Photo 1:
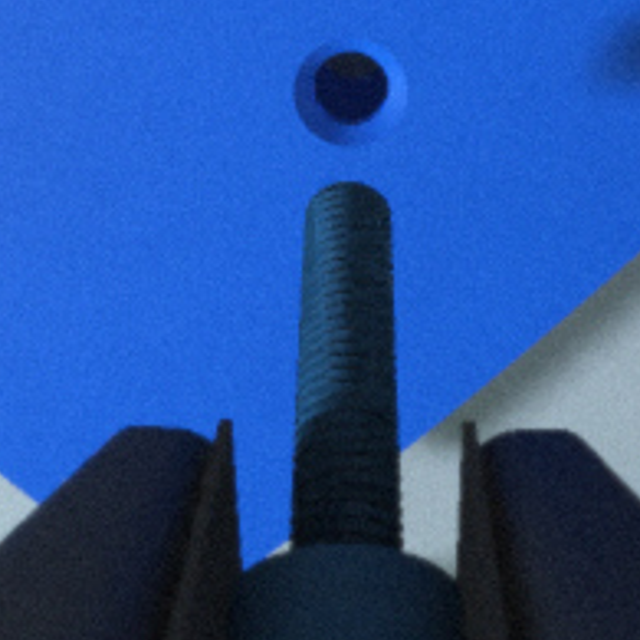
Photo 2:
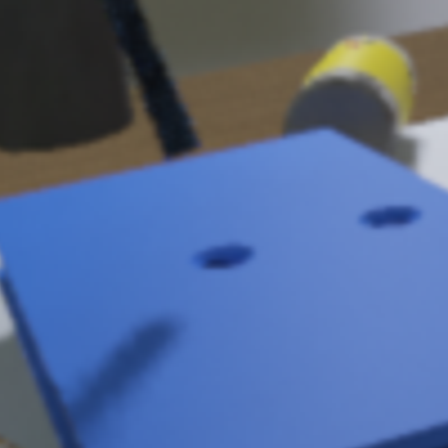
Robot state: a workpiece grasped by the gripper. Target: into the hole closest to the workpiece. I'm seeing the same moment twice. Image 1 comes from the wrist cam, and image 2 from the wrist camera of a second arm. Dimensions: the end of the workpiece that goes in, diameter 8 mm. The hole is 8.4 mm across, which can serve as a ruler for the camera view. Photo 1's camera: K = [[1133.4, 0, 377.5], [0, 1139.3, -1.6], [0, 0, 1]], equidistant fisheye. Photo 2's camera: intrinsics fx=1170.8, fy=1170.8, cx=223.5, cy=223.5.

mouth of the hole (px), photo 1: [350, 93]
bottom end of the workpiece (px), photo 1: [348, 212]
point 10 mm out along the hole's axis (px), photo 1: [348, 125]
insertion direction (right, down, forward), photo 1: [0.00, -0.24, 0.97]
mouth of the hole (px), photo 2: [223, 256]
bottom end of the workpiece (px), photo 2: [183, 152]
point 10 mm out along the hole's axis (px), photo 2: [215, 204]
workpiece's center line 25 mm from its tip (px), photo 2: [127, 19]
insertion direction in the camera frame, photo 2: [0.14, 0.94, 0.32]
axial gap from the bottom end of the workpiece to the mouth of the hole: 20 mm
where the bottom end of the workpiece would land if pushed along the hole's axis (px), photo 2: [199, 256]
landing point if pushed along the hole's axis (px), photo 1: [352, 136]
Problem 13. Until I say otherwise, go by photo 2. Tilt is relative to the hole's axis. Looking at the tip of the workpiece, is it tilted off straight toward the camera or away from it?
Toward
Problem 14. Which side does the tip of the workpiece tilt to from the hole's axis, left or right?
right
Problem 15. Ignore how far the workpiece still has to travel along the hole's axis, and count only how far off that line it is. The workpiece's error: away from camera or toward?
Away from the camera.
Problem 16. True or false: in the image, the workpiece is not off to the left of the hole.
False
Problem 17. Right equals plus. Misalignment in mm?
-4 mm
